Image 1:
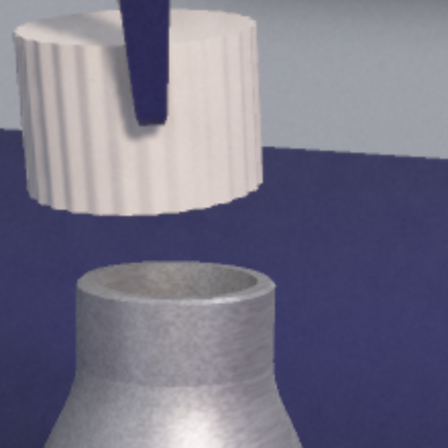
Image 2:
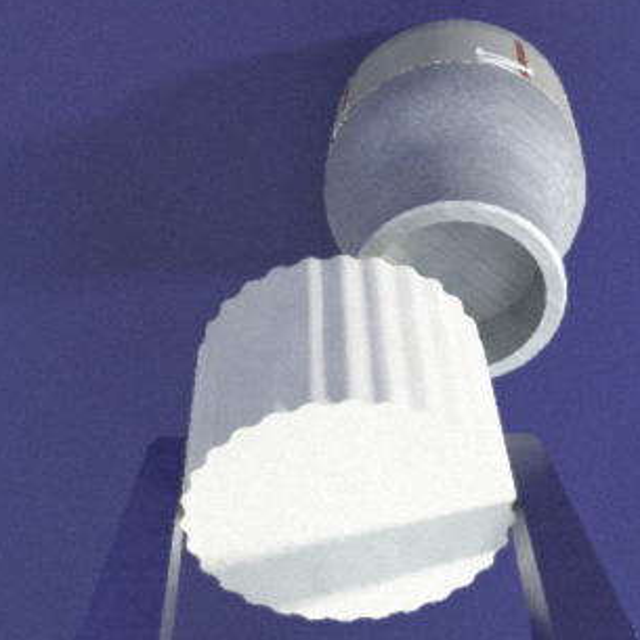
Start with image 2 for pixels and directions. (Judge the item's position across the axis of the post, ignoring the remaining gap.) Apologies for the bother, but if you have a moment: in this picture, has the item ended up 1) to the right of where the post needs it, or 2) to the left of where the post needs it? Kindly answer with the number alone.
2
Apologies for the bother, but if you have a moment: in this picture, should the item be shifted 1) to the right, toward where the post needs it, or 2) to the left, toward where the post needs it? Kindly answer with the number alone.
1
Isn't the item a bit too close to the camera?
No
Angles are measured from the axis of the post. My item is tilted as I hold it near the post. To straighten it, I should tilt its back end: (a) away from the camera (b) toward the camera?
b
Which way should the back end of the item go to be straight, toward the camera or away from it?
Toward the camera, by 5°.
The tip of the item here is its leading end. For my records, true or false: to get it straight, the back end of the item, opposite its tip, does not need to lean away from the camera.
True
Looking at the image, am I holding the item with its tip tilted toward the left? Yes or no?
Yes
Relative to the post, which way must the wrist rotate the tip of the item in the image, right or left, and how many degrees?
Right, 7 degrees
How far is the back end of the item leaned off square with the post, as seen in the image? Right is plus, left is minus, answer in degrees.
7°
